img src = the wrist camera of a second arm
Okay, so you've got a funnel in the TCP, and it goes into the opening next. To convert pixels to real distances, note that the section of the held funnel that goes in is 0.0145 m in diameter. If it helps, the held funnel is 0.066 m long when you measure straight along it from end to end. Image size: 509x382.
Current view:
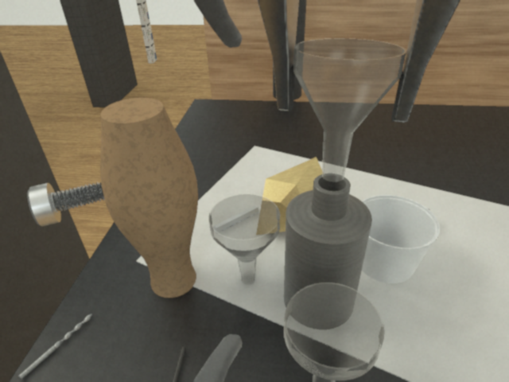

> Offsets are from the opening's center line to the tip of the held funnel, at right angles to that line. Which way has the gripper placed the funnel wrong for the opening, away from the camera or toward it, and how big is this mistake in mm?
Toward the camera, 6.7 mm.

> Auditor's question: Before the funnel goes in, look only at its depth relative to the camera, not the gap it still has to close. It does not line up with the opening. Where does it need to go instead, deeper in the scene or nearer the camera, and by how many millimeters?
Deeper in the scene, 6.7 mm

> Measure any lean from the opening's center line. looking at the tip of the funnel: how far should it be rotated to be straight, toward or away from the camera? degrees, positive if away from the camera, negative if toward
+5°

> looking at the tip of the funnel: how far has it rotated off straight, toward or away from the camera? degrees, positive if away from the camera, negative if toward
-5°
